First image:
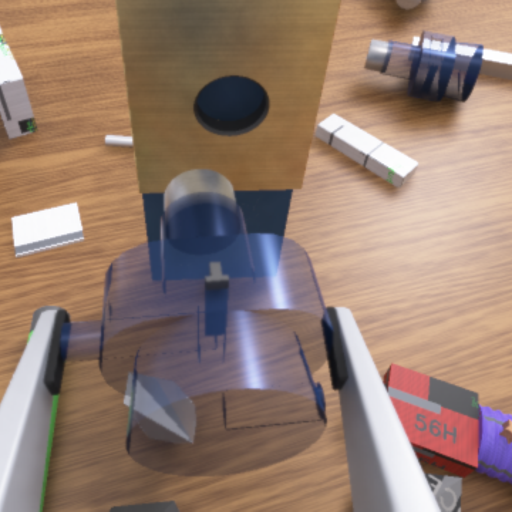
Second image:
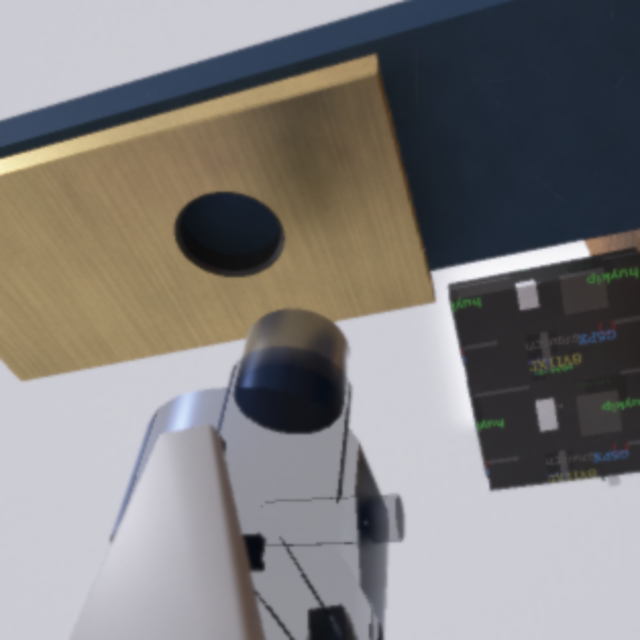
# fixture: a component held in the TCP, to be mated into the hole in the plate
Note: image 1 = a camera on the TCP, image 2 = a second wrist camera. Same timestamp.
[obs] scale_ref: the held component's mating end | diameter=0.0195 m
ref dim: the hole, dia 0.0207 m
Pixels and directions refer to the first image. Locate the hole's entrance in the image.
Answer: (231, 107)
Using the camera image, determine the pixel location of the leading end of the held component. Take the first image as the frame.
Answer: (198, 194)
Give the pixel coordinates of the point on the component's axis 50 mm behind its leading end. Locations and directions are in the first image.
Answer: (218, 359)
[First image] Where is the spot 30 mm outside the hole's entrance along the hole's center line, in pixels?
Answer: (240, 180)
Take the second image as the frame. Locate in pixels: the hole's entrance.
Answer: (229, 236)
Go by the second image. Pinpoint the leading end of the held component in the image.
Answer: (298, 343)
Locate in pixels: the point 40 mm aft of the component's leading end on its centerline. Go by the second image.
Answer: (264, 536)
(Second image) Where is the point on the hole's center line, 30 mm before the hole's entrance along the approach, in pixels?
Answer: (212, 346)
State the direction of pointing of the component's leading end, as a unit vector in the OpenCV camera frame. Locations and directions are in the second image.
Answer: [0.13, -0.72, 0.68]
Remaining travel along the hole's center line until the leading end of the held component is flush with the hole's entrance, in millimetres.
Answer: 23.2 mm
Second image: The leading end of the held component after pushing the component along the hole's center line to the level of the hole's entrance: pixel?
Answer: (302, 261)
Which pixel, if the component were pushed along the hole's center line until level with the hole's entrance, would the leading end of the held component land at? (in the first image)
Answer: (196, 139)
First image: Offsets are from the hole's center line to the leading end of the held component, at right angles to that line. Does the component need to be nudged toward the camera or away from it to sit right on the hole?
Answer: Toward it
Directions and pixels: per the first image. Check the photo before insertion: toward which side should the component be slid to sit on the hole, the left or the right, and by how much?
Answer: The right, 11.5 mm
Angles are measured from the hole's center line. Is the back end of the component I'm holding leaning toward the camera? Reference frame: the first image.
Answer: Yes.
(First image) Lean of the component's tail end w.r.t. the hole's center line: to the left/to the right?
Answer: Right
